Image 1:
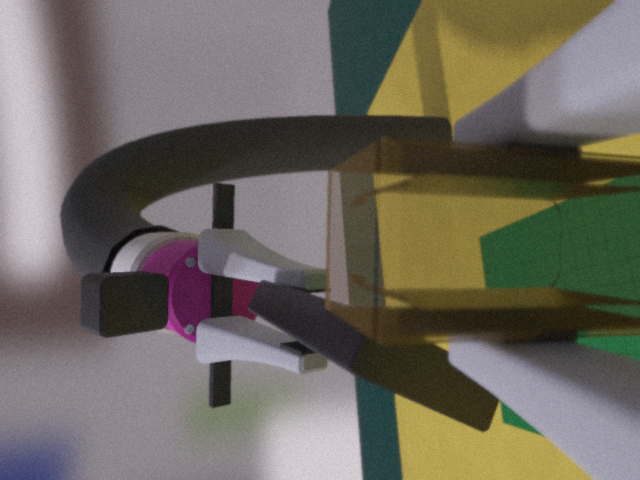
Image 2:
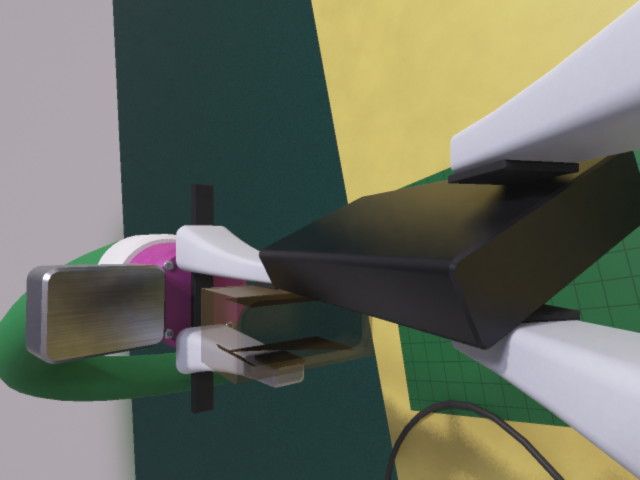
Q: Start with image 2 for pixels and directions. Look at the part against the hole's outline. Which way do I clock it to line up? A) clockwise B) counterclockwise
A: A
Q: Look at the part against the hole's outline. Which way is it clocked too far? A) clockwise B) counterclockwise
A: B
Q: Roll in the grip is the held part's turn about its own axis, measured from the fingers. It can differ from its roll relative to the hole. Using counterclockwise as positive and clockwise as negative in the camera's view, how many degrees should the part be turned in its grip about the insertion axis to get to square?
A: -26°
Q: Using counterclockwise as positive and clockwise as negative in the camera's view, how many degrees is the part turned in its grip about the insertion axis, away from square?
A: +26°
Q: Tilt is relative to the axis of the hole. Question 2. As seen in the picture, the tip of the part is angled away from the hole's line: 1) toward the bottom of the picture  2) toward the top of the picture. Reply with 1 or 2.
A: 2
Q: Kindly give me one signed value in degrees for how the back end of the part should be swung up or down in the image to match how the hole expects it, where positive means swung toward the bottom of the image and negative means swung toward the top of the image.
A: -2°
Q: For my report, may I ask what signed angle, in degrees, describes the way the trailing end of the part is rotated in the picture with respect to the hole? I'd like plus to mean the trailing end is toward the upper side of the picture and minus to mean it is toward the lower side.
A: -2°
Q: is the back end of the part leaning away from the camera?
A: no
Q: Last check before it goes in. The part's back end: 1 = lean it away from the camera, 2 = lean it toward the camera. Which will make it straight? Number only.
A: 1
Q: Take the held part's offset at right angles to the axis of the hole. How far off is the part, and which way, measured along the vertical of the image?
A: 29 mm toward the top
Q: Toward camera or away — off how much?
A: 6 mm toward the camera.
